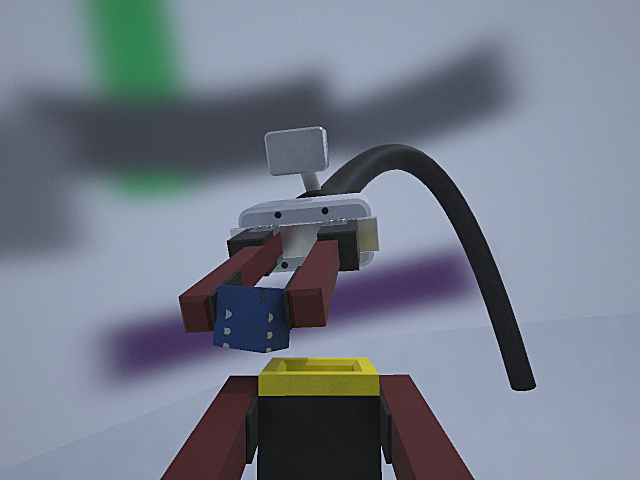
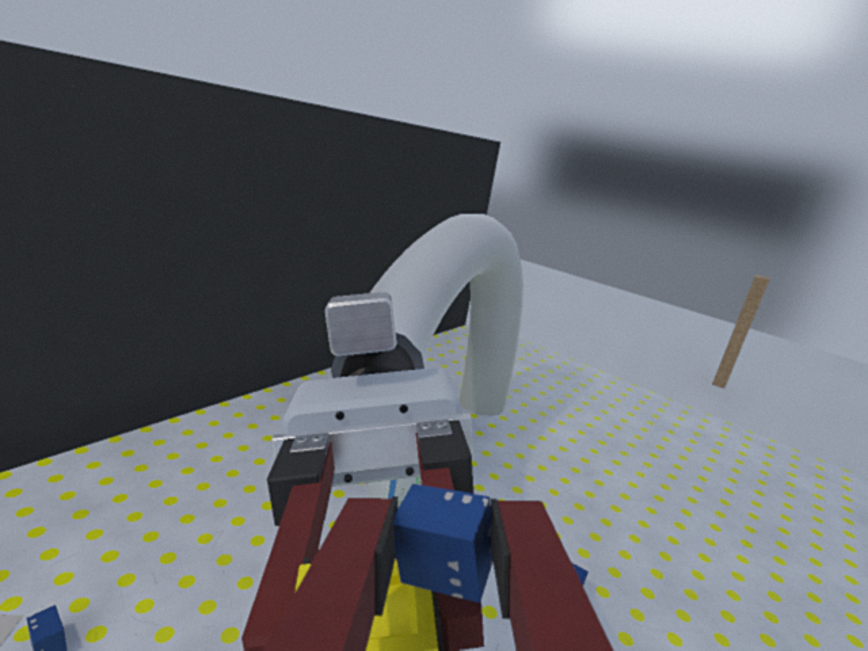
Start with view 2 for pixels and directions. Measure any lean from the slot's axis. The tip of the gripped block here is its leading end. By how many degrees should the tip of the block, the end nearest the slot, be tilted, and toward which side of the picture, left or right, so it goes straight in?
3° to the left
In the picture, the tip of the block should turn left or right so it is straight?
left
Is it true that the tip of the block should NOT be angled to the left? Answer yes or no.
no
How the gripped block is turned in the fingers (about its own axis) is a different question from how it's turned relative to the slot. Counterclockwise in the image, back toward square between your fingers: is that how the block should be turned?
Yes
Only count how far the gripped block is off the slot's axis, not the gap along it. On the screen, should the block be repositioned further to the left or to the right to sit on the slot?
It should be repositioned further to the left.
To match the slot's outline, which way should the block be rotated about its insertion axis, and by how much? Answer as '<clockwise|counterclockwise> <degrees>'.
counterclockwise 27
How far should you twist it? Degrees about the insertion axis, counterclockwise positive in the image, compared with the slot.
+27
